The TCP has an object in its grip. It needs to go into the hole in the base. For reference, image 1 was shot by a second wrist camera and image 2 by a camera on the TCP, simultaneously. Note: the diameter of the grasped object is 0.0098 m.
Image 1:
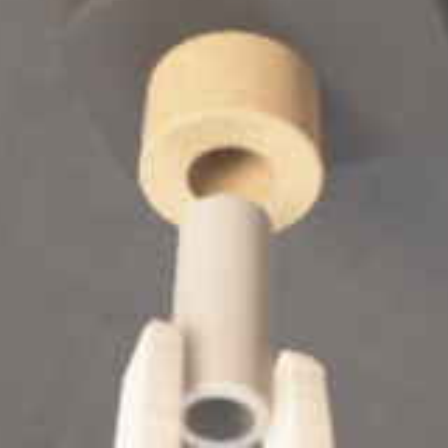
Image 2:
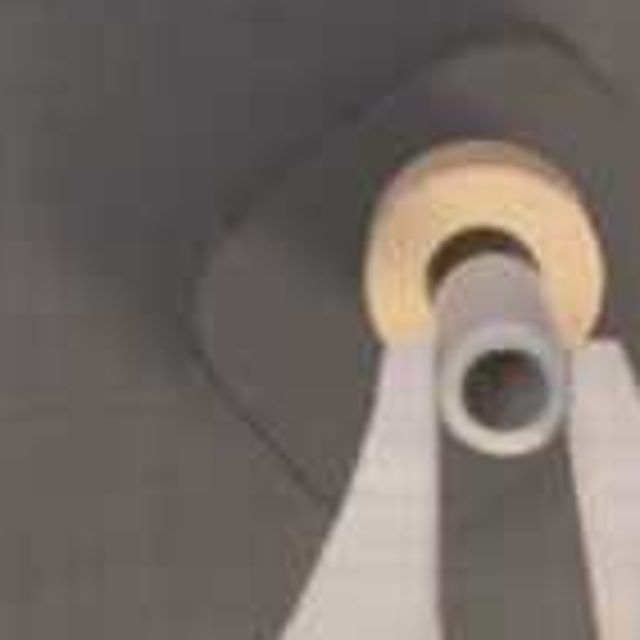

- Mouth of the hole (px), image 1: (231, 178)
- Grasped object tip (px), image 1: (226, 227)
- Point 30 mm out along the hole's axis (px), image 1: (225, 442)
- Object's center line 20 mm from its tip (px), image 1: (219, 405)
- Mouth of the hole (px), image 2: (483, 282)
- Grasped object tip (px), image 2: (492, 312)
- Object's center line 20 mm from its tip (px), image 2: (504, 385)
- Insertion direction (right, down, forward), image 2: [0.00, -0.29, 0.96]
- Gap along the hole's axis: 7 mm
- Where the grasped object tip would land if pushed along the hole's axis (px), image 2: (490, 290)
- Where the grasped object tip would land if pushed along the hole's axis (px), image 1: (227, 173)

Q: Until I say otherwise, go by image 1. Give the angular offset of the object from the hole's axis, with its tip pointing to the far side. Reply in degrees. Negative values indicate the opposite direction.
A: 1

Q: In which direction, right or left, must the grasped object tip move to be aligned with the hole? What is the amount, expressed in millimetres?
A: 0 mm

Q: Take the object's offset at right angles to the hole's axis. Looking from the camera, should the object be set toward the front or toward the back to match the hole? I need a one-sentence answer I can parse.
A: It should be set toward the back.

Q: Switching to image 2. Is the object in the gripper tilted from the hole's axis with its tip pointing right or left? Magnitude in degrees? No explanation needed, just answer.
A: Left, 1°
